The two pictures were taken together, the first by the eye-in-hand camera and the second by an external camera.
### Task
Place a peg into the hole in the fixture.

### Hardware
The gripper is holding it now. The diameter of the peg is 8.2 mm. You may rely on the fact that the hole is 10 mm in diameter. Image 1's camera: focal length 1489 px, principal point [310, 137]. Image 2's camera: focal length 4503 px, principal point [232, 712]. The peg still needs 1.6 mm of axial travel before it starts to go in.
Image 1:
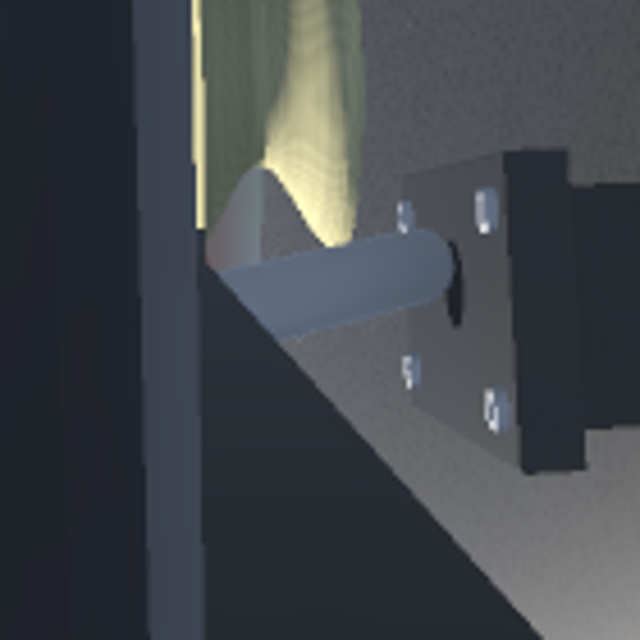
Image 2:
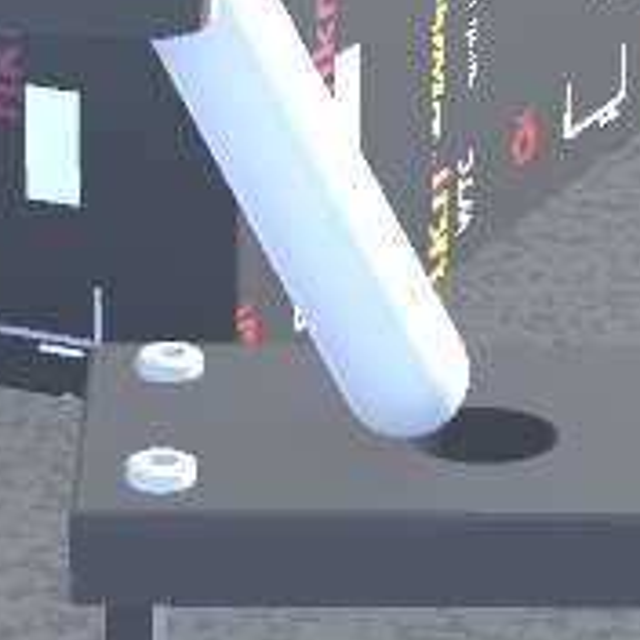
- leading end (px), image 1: [443, 259]
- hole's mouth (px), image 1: [453, 284]
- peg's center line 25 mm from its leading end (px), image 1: [255, 305]
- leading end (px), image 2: [433, 427]
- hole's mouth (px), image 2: [481, 434]
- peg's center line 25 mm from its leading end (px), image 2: [247, 80]
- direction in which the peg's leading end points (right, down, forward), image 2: [0.47, 0.85, 0.24]
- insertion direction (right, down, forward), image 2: [0.00, 0.91, 0.42]
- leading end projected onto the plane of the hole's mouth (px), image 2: [433, 451]
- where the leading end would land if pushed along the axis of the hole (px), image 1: [458, 258]

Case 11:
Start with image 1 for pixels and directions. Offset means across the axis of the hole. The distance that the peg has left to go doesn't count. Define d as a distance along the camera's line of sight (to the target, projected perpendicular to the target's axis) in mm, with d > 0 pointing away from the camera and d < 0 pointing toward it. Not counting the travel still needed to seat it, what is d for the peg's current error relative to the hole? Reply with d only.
-3

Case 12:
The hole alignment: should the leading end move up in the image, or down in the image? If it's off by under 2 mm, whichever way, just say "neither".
down

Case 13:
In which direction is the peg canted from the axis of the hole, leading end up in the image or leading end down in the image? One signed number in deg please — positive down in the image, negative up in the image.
-9

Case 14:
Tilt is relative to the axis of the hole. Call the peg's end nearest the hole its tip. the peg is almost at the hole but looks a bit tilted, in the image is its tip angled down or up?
its tip is angled up.

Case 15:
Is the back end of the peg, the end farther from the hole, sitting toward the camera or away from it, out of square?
Toward the camera

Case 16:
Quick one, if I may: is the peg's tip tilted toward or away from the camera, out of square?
Away

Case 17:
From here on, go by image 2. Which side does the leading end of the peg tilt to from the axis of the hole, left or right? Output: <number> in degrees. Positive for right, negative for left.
29

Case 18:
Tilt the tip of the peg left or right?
Left

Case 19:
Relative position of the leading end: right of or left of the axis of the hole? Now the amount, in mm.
left, 3 mm
